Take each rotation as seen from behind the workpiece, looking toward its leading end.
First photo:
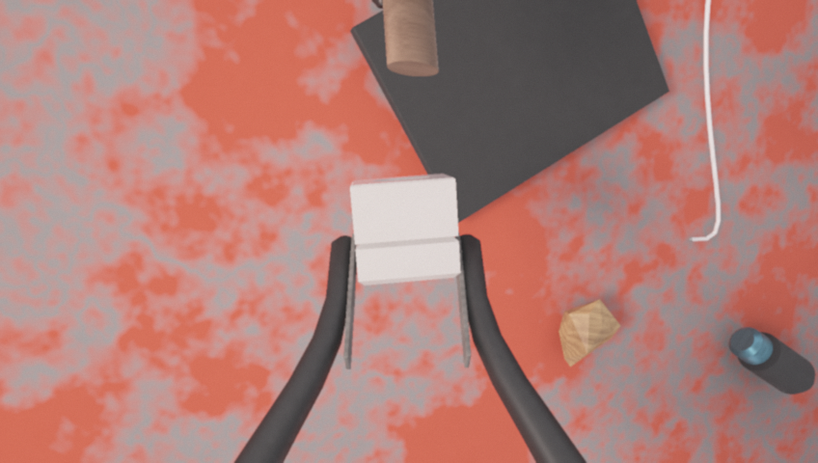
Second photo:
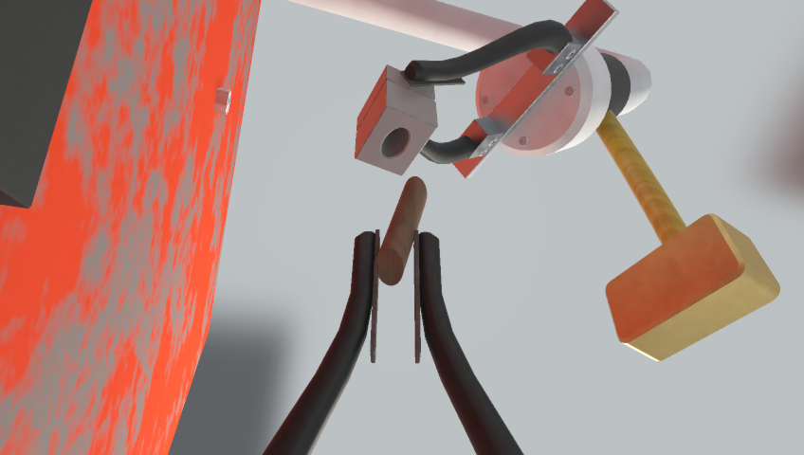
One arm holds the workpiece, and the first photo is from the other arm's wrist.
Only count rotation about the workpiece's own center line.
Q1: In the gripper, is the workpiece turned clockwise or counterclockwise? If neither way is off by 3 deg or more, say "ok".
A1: ok
